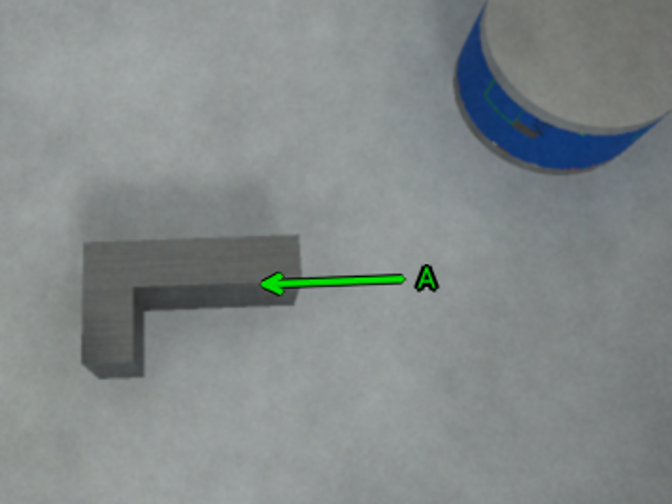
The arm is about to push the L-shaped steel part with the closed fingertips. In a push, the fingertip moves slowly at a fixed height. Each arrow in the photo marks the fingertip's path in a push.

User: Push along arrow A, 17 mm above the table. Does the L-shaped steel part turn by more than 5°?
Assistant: No
